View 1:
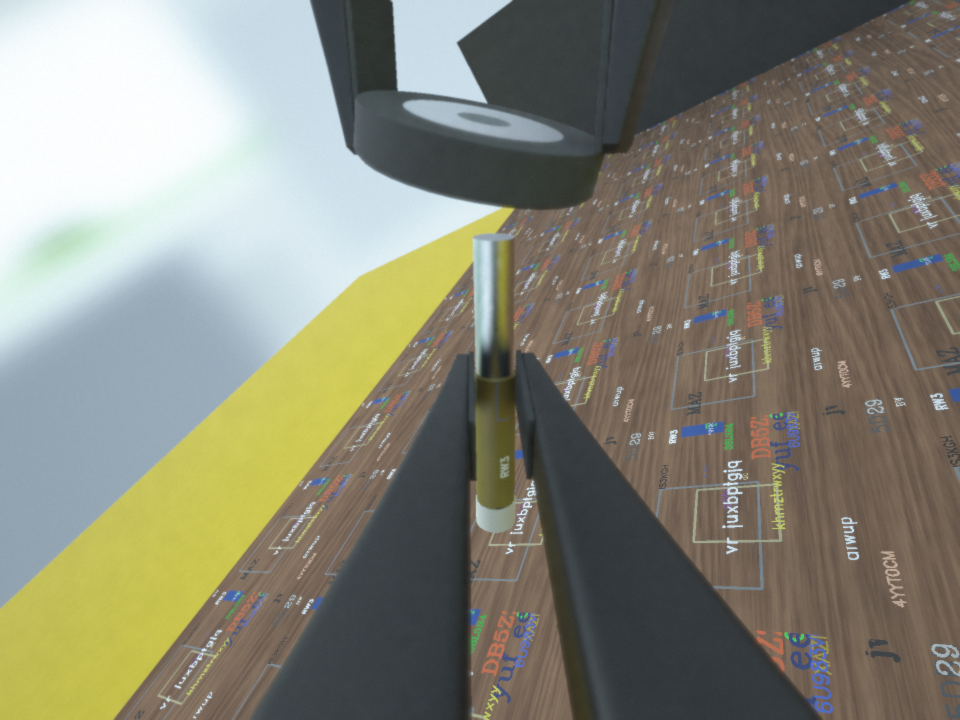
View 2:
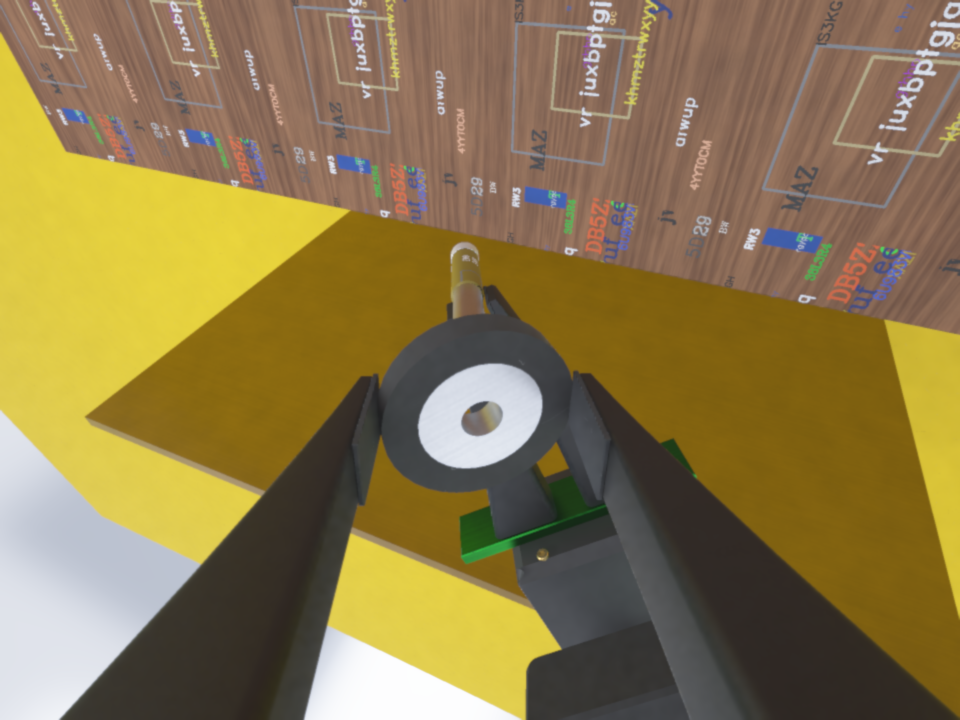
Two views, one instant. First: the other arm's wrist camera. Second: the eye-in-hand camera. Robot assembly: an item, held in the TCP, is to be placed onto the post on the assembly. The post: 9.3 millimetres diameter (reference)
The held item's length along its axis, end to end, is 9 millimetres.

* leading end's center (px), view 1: [475, 168]
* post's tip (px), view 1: [493, 236]
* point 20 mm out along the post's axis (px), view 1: [493, 138]
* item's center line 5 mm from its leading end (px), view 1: [480, 142]
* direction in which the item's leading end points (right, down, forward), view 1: [-0.18, 0.82, 0.54]
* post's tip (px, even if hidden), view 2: [470, 340]
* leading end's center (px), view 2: [471, 396]
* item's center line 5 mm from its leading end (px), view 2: [477, 408]
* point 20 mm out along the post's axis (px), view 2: [473, 377]
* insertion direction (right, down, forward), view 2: [-0.05, -0.46, 0.88]
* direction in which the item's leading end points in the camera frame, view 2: [-0.29, -0.51, 0.81]
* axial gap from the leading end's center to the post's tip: 14.7 mm
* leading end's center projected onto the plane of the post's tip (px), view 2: [469, 368]
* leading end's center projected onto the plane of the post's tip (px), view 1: [477, 244]
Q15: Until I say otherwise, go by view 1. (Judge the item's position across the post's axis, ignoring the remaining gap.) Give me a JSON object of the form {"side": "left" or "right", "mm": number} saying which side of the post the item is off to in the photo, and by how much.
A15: {"side": "left", "mm": 3.5}
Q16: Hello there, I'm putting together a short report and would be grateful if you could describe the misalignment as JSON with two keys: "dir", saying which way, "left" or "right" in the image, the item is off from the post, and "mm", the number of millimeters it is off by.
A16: {"dir": "left", "mm": 3.5}
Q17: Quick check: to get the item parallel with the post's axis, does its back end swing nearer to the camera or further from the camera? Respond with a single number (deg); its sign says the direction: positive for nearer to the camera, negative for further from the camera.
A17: -9.8
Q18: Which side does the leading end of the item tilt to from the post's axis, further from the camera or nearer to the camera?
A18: further
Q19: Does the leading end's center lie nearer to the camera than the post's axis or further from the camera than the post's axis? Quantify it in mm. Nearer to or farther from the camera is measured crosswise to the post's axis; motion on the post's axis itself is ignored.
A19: nearer, 7.8 mm
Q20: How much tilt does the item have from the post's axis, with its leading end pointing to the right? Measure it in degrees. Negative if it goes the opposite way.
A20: -11.5
